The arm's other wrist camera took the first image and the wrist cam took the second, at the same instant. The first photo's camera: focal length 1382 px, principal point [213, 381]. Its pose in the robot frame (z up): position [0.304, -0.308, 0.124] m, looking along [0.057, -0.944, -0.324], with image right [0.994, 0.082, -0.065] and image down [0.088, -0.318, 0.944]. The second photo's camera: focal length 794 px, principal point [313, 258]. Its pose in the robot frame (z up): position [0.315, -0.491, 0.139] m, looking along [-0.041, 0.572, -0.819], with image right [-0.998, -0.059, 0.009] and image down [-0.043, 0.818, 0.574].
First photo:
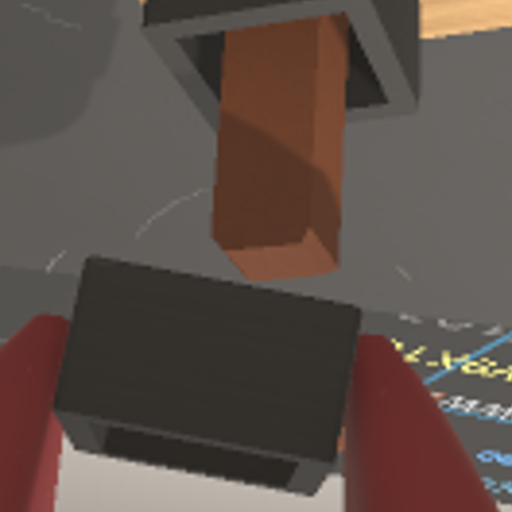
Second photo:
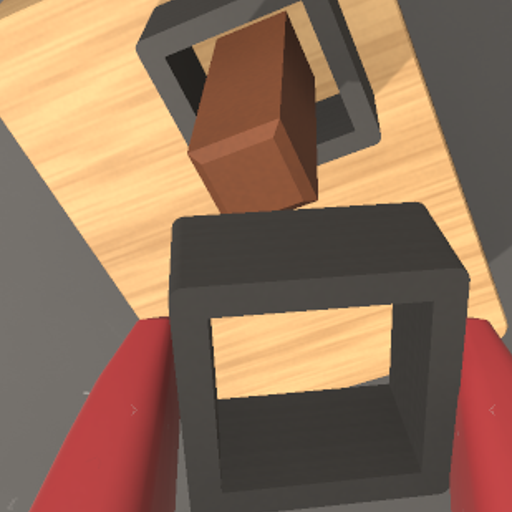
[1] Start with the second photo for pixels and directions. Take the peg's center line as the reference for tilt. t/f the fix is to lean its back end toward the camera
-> false

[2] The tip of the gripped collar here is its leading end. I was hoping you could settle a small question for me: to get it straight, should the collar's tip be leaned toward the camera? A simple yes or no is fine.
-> Yes

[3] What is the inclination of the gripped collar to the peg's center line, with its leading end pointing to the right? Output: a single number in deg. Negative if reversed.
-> -7

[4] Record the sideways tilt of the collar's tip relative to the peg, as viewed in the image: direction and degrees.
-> Left, 7°

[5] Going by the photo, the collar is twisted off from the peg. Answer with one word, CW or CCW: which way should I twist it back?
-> CCW

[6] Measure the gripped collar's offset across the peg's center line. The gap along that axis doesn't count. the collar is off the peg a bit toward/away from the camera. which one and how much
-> away, 10.2 mm

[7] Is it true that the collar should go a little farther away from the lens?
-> No
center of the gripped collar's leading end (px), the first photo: [222, 314]
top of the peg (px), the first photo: [275, 263]
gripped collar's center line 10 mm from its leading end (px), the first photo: [202, 410]
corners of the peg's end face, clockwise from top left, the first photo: [225, 251], [301, 243], [324, 275], [251, 281]
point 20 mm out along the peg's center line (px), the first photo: [265, 436]
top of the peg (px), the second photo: [253, 183]
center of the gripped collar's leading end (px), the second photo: [303, 317]
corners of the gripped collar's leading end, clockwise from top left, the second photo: [170, 216], [426, 199], [414, 403], [191, 423]
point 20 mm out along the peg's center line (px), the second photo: [241, 292]
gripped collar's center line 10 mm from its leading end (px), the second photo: [315, 371]
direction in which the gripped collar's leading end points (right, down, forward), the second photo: [-0.13, -0.46, 0.88]
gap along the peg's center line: 10.7 mm
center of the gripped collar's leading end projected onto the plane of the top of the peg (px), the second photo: [303, 260]
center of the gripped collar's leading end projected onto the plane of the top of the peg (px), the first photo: [228, 218]

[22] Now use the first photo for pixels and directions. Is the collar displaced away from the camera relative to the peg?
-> No
